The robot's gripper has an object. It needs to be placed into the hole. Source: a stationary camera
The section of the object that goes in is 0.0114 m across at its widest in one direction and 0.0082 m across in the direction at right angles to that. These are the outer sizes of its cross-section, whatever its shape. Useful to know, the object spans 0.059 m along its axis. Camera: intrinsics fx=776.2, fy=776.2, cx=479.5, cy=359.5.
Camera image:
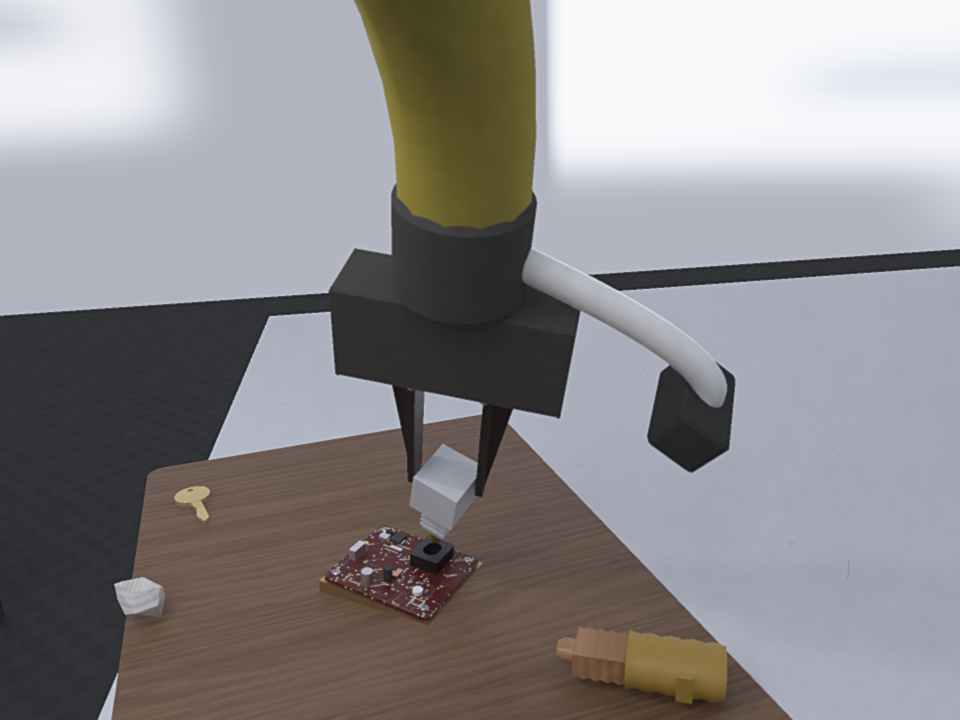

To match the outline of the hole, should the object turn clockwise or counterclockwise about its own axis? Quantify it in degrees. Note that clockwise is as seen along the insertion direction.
Counterclockwise, 0.9 degrees

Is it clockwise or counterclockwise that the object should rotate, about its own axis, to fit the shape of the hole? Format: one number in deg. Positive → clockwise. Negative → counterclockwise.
-0.9

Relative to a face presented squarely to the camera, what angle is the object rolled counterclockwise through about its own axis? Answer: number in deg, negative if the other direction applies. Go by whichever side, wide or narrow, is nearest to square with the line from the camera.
-23.3

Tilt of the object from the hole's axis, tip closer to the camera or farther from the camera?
Farther

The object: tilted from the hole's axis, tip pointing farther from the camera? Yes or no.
Yes

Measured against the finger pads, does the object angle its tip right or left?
Left

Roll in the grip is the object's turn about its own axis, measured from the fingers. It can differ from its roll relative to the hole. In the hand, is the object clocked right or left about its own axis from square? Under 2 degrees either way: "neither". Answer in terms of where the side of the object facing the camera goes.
Left

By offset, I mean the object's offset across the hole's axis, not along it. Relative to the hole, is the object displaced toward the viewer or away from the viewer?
Away from the viewer

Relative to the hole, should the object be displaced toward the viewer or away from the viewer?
Toward the viewer

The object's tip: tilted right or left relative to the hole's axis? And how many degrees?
Left, 4.7 degrees

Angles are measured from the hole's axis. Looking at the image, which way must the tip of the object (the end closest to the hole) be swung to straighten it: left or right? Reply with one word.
right

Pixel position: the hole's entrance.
[432, 548]

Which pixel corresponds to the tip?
[437, 535]

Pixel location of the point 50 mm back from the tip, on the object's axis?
[447, 483]

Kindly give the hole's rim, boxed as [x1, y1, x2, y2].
[422, 542, 441, 555]

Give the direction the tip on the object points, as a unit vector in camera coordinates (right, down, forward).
[-0.15, 0.71, 0.68]

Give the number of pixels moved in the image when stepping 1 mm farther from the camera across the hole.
1.0

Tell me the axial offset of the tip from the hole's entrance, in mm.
6.4 mm

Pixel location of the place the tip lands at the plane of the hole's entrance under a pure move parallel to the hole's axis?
[436, 544]

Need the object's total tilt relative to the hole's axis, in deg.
22.5 degrees
